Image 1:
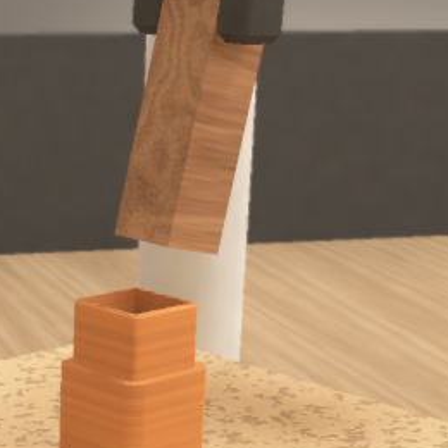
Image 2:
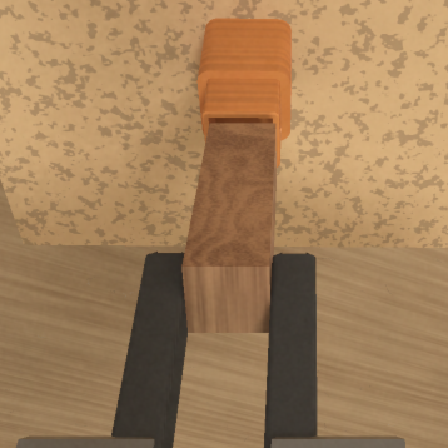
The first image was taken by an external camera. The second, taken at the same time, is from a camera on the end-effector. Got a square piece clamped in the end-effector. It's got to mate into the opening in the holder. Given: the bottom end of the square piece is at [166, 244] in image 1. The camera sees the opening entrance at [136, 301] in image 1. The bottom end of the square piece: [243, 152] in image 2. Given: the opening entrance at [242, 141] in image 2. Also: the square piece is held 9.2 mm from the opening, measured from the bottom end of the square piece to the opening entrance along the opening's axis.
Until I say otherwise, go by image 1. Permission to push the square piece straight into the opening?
No. Tilt the square piece's rear end 10° left and 9° to the near side, pivoting on its tip. Move the square piece 4.7 mm left and 3.2 mm to the near side. Then guide it straight in.
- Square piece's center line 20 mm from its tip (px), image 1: [191, 126]
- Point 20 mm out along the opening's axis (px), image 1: [140, 183]
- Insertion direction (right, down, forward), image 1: [-0.02, 0.95, 0.30]
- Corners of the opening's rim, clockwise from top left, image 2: [208, 117], [272, 118], [274, 165], [212, 164]
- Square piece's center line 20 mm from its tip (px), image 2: [237, 208]
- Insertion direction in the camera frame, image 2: [-0.01, -0.71, 0.70]
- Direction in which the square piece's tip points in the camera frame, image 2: [-0.03, -0.54, 0.84]
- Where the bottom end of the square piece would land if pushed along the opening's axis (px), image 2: [246, 121]
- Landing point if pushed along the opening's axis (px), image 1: [163, 297]

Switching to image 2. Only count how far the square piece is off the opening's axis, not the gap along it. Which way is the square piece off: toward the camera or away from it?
Toward the camera, 5.6 mm.

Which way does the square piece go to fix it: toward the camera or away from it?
Away from the camera, 5.6 mm.

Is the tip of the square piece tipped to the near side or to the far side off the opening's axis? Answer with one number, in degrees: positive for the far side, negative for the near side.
13

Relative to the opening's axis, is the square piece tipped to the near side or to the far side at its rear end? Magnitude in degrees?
13° to the near side
